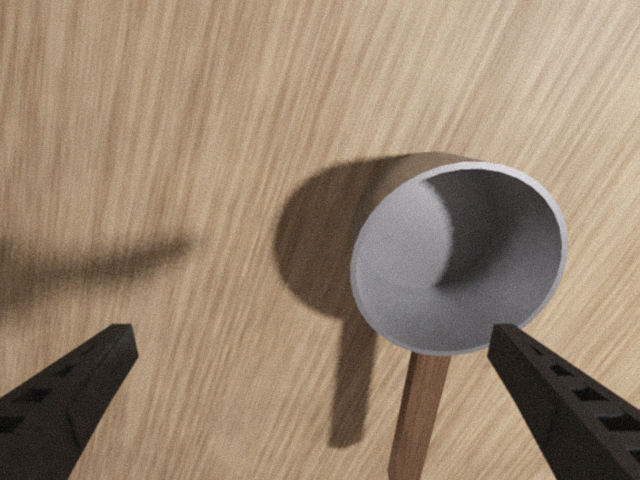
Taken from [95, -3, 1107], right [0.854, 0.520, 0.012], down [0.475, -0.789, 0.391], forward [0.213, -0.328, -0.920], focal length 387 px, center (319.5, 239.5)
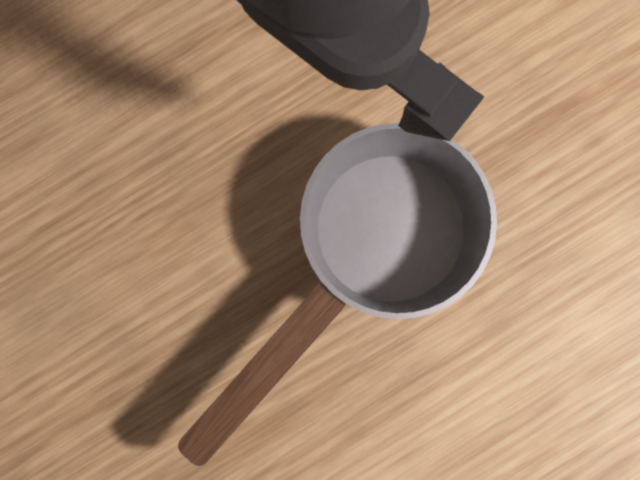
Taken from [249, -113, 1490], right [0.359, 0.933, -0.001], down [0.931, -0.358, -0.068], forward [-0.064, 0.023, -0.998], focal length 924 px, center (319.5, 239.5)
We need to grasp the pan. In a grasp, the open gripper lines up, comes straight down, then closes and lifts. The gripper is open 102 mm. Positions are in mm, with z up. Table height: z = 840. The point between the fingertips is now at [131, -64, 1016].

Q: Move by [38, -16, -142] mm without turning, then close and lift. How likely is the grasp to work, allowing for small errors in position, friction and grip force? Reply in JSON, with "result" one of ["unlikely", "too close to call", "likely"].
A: {"result": "likely"}

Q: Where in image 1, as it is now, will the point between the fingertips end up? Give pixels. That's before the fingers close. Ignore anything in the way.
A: [351, 246]
